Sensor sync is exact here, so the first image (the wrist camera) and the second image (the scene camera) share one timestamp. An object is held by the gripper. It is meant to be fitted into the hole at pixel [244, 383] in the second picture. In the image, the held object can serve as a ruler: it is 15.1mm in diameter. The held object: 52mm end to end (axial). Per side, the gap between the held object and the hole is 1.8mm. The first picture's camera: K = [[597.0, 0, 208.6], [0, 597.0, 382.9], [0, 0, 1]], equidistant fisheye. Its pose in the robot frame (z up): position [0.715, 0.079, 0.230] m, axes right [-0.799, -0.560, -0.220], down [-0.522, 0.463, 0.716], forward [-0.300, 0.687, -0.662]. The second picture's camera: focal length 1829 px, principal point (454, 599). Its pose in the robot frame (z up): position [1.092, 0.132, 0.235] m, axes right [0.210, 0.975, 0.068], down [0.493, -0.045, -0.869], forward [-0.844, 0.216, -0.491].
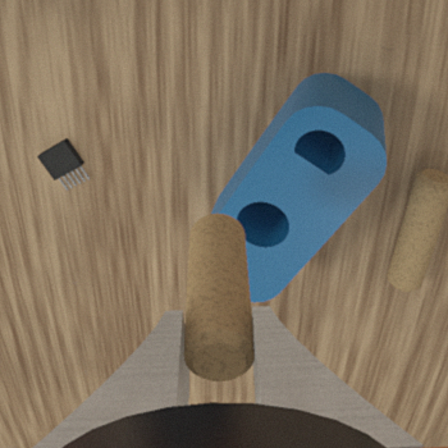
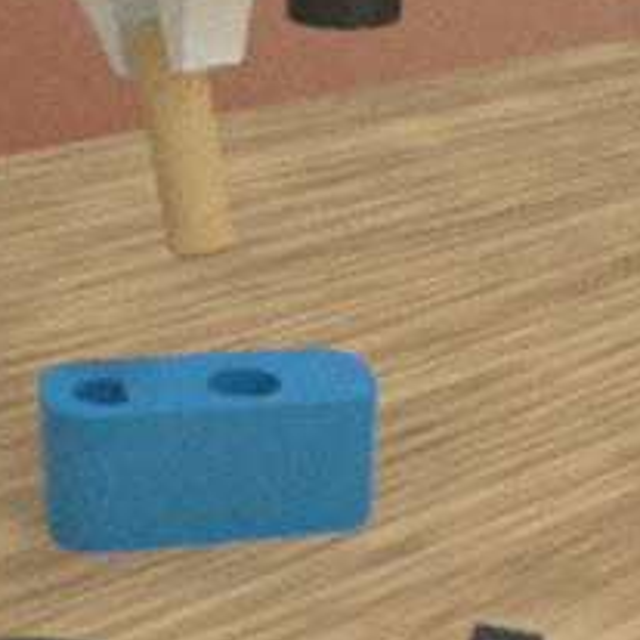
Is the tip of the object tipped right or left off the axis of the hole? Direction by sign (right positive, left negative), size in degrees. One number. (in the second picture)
10
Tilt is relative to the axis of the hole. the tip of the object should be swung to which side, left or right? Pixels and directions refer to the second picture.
left
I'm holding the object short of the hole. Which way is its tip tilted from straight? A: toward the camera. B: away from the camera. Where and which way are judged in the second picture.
A
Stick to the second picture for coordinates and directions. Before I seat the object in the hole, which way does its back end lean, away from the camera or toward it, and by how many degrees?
Away from the camera, by 8 degrees.
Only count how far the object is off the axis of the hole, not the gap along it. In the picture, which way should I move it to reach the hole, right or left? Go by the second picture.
right
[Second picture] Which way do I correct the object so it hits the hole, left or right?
right
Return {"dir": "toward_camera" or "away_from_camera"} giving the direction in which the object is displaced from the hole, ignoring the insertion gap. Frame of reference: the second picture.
{"dir": "toward_camera"}
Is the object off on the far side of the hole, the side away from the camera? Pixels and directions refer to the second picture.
No
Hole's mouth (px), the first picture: (262, 225)
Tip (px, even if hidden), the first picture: (217, 233)
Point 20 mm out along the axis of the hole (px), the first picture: (253, 257)
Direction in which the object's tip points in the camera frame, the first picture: [0.00, -0.71, 0.70]
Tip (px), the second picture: (202, 254)
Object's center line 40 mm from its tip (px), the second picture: (172, 75)
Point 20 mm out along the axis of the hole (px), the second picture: (245, 307)
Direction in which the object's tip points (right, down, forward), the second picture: [0.11, 0.92, 0.37]
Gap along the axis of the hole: 39.8 mm
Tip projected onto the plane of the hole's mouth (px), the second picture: (202, 413)
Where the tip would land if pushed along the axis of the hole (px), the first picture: (242, 170)
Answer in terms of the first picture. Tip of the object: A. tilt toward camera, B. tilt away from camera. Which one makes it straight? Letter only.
A
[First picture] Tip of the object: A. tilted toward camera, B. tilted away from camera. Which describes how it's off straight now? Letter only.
B
